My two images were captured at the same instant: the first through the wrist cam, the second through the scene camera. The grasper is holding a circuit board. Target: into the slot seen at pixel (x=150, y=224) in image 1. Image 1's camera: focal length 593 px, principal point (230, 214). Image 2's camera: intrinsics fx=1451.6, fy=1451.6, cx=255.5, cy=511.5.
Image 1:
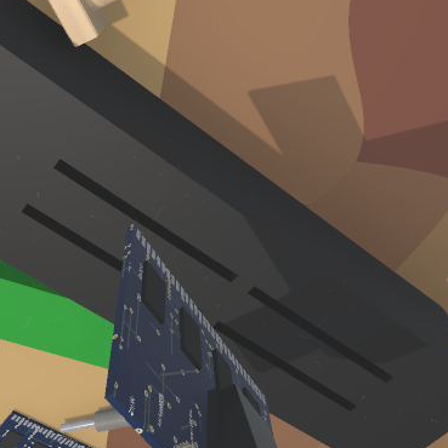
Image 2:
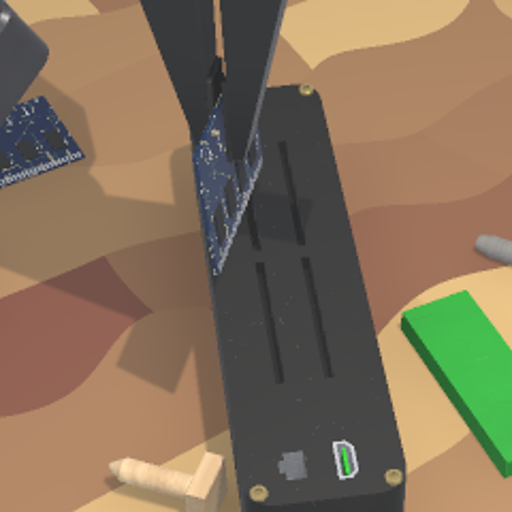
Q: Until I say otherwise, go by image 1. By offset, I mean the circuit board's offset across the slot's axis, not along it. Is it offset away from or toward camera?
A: Away
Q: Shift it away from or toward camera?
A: Toward
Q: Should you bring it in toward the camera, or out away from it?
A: In toward the camera
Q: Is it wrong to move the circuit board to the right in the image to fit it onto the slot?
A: Yes
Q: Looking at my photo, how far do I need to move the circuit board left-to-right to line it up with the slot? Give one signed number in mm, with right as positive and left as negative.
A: -16.6 mm
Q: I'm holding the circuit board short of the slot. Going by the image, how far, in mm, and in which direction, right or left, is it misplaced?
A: 16.6 mm, right
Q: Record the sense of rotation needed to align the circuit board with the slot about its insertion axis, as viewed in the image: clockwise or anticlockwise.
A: anticlockwise
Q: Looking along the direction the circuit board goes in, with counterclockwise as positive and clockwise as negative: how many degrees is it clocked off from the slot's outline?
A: -22°
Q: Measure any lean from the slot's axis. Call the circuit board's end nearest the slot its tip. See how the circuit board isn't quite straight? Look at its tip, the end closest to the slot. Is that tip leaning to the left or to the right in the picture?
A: Left
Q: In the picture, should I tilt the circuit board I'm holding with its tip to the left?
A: No
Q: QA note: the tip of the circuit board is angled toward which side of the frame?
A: Left
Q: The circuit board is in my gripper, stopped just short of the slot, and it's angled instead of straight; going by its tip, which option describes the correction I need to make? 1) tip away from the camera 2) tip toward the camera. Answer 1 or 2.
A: 2
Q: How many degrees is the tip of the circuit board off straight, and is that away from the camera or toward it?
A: 3°, away from the camera
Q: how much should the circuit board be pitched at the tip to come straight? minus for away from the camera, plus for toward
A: +3°
